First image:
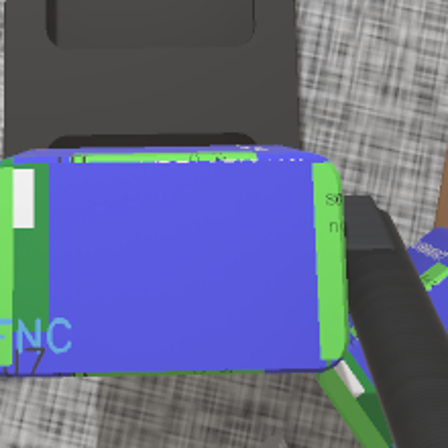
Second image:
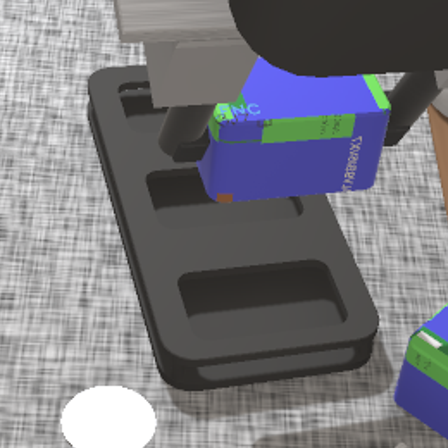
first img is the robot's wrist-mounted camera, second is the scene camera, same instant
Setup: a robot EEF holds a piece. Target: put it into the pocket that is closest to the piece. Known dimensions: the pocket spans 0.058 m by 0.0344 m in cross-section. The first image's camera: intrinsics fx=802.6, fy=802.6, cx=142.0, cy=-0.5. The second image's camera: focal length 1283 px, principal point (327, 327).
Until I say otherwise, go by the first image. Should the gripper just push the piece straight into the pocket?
Yes. It's lined up and straight, so guide it straight in.
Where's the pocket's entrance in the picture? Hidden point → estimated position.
(153, 198)
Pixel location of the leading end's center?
(158, 233)
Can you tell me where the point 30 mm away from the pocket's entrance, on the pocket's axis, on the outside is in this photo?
(156, 212)
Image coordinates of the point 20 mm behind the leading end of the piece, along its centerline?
(161, 251)
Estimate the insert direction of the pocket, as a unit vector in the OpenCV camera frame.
[0.00, 0.14, 0.99]
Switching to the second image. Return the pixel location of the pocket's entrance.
(262, 298)
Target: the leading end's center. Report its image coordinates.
(282, 165)
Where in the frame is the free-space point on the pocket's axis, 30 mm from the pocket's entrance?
(272, 237)
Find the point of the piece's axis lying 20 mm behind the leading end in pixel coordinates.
(289, 116)
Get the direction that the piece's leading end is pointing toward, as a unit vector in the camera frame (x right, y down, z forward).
[-0.14, 0.68, 0.71]
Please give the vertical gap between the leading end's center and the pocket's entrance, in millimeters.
62.5
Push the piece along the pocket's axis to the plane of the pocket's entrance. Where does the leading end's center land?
(261, 298)
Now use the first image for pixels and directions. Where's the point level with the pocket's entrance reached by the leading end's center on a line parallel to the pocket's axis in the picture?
(152, 197)
